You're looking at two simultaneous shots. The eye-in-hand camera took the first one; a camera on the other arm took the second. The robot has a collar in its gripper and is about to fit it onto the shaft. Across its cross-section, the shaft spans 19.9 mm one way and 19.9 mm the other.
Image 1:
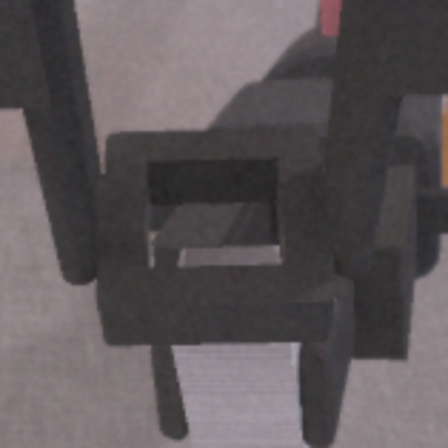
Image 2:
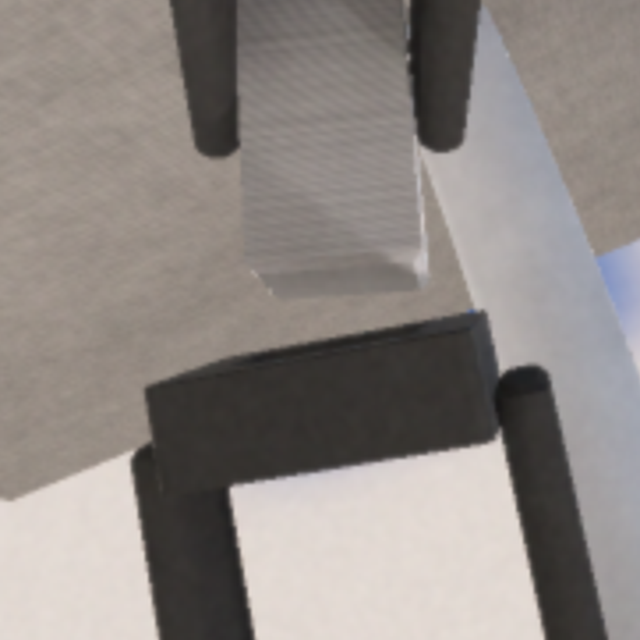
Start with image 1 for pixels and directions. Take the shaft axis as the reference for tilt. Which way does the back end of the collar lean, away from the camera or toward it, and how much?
Toward the camera, 12 degrees.
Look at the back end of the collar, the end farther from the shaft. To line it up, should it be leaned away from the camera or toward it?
Away
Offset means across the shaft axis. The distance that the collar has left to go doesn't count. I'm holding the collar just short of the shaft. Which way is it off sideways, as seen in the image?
Left.
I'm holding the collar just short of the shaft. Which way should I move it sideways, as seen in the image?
Right.
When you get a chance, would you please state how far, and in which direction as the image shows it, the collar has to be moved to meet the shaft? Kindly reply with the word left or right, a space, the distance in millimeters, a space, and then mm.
right 2.1 mm
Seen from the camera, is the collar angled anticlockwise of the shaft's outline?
Yes
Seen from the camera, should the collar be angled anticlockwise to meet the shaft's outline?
No
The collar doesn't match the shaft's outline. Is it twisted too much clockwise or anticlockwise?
anticlockwise
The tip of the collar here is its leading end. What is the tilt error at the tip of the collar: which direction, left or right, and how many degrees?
Left, 4°
